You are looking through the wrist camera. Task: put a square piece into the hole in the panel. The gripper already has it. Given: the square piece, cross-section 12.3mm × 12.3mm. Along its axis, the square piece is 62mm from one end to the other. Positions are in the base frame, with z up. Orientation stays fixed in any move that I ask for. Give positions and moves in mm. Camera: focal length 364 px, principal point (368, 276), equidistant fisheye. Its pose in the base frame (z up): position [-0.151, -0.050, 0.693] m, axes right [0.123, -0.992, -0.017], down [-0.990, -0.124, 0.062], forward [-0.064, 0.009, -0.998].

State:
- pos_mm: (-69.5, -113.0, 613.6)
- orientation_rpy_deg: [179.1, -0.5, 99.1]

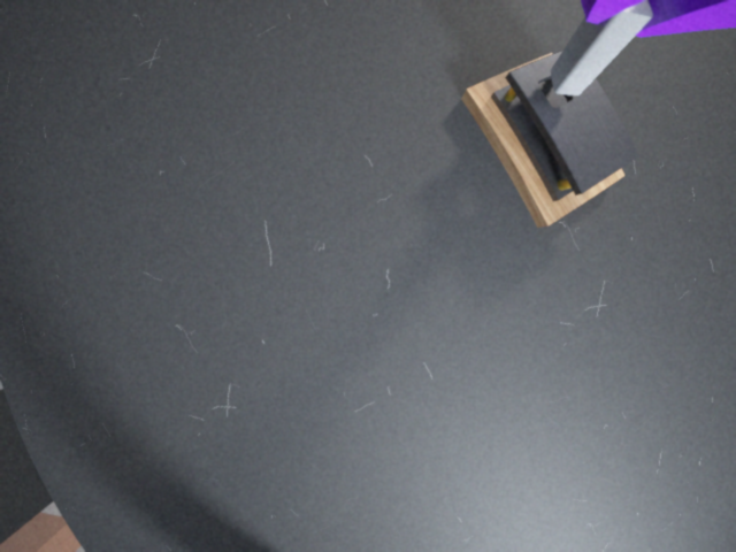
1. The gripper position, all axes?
(-69.5, -113.0, 613.6)
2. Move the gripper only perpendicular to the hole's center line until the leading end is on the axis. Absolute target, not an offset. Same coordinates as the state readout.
(-71.4, -111.6, 613.6)
